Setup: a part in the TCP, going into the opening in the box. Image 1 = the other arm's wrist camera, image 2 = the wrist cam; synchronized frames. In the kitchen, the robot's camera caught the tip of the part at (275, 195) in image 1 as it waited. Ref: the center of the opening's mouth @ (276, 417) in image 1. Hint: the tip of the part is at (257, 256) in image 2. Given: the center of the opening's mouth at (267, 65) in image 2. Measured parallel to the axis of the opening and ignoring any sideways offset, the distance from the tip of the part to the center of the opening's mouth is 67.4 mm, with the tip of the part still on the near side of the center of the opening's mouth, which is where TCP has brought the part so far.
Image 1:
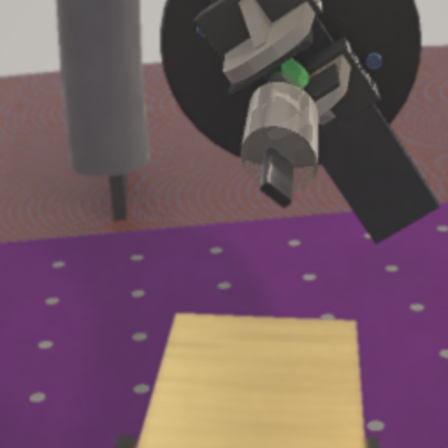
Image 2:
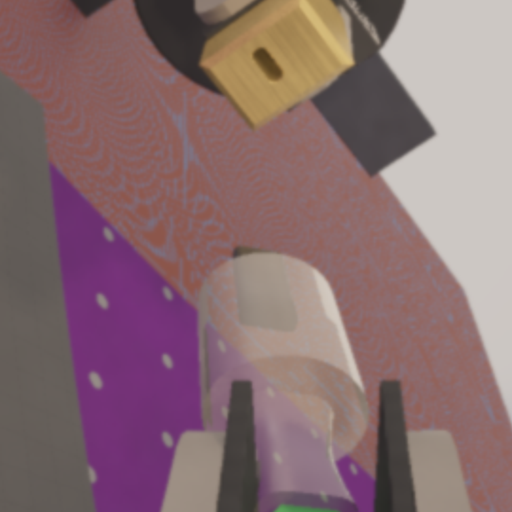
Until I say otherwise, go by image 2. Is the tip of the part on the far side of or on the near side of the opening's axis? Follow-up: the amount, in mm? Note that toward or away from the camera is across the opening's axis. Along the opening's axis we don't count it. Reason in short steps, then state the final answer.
Image 2: tip at (257, 256), opening at (267, 65)
Image 1: tip at (275, 195), opening at (276, 417)
Let g be the gap along the axis, d the offset away from image 2's camera, and s the offset to the right in image 2
s ≈ 0.3 mm
In image 2 it looks 24.2 mm out along the axis: 0.31 g + 0.95 d = 24.2
In image 1 it looks 39.0 mm out along the axis: 0.6 g - 0.53 d + 0.59 s = 39.0
Solving: g = 67.7 mm, d = 3.4 mm
So: 3.4 mm to the far side
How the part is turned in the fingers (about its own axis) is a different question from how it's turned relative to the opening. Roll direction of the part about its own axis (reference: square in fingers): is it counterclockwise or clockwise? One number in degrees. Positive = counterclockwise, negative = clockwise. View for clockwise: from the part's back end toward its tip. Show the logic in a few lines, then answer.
Across its tip, its midline runs from (232, 252) to (282, 261)
Square in the fingers, that would run from (231, 258) to (283, 255)
So it's rolled about 14° clockwise
So: -14
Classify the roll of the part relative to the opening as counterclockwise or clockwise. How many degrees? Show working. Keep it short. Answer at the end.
Across its tip, its midline runs from (232, 252) to (282, 261)
Matched to the opening, that would run from (242, 238) to (272, 274)
So it's rolled about 40° counterclockwise
So: 40° counterclockwise
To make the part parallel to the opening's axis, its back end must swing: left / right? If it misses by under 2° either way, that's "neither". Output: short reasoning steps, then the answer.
Tip at (257, 256)
30 mm back along its center line: (280, 385)
If it were straight, that would be at (249, 405)
The difference has a component of 29.7 px right
At about 10.2 px/mm, that's 29.7 / 10.2 = 2.9 mm
Its back end leans asin(2.9 / 30) = 6° that way, so its tip points left
So: left
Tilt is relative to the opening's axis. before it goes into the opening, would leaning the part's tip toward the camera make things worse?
no
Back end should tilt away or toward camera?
away
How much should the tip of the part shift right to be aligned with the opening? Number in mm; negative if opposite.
-0.3
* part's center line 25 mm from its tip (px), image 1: (281, 134)
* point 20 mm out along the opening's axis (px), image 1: (283, 322)
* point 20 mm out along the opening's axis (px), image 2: (264, 100)
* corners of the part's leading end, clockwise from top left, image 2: (234, 243), (284, 252), (280, 269), (230, 260)
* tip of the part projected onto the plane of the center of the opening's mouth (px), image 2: (268, 82)
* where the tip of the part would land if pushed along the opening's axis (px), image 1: (248, 431)
